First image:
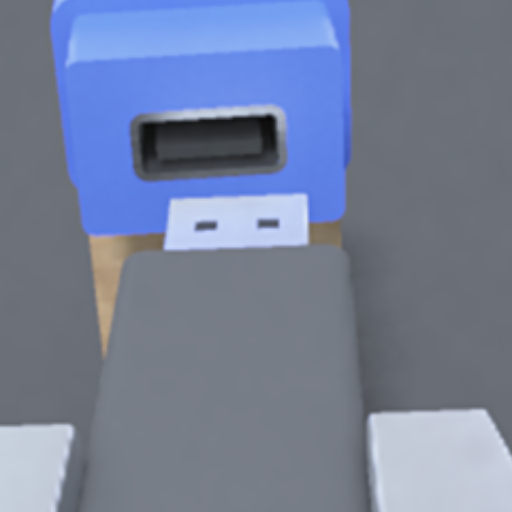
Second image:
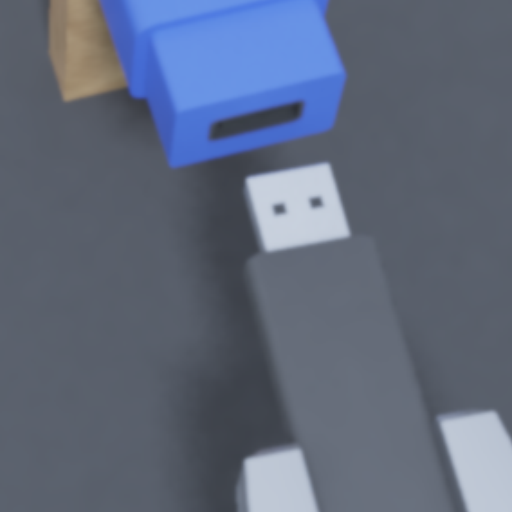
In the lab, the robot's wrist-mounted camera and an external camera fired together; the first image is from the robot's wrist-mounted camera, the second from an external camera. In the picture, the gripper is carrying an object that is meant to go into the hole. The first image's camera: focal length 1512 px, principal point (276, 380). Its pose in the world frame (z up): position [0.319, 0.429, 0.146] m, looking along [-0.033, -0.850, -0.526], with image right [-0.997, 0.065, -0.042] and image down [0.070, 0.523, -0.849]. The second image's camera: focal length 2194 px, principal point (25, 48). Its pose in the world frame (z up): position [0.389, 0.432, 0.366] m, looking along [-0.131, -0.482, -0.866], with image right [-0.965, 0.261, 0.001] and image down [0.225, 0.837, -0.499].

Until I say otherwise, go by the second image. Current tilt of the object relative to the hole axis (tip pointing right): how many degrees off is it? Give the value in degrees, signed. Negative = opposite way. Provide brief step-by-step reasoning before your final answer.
Tip at (285, 176)
30 mm back along its center line: (342, 373)
If it were straight, that would be at (356, 368)
The difference has a component of 15.0 px left
At about 7.44 px/mm, that's 15.0 / 7.44 = 2.0 mm
Its rear end leans asin(2.0 / 30) = 4° that way, so its tip points right
Answer: 4
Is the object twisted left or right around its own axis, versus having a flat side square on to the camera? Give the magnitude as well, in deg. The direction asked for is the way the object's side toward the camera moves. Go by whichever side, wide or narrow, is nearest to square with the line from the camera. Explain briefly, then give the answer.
Across its tip, its midline runs from (244, 184) to (326, 169)
Square to the camera, that would run from (244, 188) to (326, 165)
So it's rolled about 13° right
Answer: right, 13 degrees
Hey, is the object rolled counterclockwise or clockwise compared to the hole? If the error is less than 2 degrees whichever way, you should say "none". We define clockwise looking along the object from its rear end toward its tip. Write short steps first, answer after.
Across its tip, its midline runs from (244, 184) to (326, 169)
Matched to the hole, that would run from (244, 184) to (326, 169)
So it's rolled about 0°
Answer: none
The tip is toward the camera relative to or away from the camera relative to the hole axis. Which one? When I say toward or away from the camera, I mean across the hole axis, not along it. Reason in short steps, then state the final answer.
The second image: tip at (285, 176), hole at (256, 120)
The first image: tip at (240, 218), hole at (209, 143)
Let g be the gap along the axis, d the offset away from the second image's camera, and s the offset to the right in the second image
s ≈ 1.2 mm
In the second image it looks 8.9 mm out along the axis: 0.91 g + 0.42 d = 8.9
In the first image it looks 6.7 mm out along the axis: 0.39 g + 0.89 d - 0.23 s = 6.7
Solving: g = 7.7 mm, d = 4.5 mm
Answer: away
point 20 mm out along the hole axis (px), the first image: (215, 241)
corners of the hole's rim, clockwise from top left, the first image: (137, 121), (277, 112), (279, 165), (142, 174)
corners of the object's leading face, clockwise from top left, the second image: (246, 177), (328, 162), (324, 176), (243, 191)
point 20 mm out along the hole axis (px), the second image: (301, 245)
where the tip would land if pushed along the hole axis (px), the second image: (268, 130)
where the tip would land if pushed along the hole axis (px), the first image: (236, 182)
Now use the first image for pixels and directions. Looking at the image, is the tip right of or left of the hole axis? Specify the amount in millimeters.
right, 2.2 mm
